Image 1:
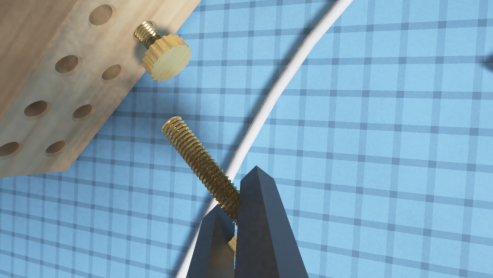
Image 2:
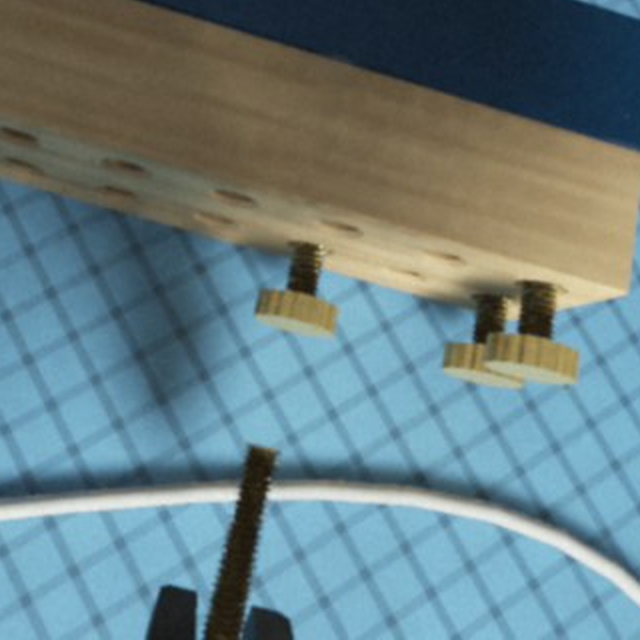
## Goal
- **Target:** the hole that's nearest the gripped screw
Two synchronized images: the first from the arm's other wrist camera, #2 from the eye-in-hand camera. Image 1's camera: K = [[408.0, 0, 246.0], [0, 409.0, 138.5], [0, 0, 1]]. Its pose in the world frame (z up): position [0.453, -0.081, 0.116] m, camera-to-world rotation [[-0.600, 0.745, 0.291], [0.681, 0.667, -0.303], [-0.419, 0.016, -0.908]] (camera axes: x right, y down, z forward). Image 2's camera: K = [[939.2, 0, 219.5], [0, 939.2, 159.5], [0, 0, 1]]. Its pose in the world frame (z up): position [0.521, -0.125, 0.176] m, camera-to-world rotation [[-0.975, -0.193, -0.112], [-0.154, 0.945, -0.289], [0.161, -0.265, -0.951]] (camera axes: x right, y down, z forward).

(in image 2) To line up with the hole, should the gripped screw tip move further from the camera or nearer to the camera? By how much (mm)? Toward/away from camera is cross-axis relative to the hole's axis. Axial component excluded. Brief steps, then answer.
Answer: Image 2: tip at (263, 446), hole at (337, 229)
Image 1: tip at (170, 124), hole at (102, 17)
Let g be the gap along the axis, d the offset away from image 2's camera, and s the offset to the right in image 2
s ≈ -4.0 mm
In image 2 it looks 34.1 mm out along the axis: 0.97 g + 0.26 d = 34.1
In image 1 it looks -3.5 mm across the axis (right is positive): 0.6 d + 0.8 s = -3.5
Solving: g = 35.3 mm, d = -0.5 mm
Answer: 0.5 mm further
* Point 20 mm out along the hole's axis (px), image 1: (144, 68)
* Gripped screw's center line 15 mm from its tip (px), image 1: (207, 169)
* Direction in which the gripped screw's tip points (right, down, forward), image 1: [-0.62, -0.73, 0.28]
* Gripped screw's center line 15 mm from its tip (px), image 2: (239, 551)
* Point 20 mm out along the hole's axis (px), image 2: (311, 351)
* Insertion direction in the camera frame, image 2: [0.24, -0.92, 0.30]
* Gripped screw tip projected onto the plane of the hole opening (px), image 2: (313, 222)
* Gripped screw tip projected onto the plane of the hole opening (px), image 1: (95, 29)
